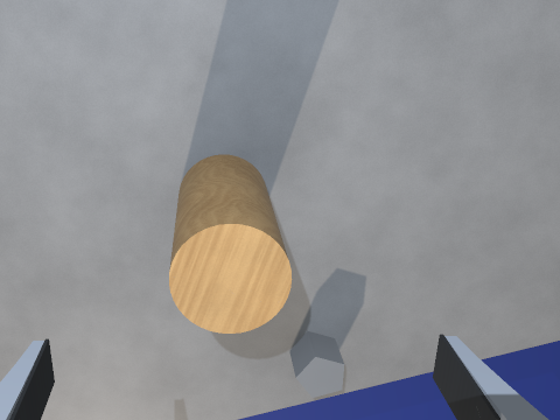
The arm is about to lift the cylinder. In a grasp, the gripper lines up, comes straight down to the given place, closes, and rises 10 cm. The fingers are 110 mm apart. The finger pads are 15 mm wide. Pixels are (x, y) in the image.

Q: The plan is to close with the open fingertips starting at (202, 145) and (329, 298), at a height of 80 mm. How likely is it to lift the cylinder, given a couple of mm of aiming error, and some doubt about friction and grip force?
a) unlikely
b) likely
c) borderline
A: c
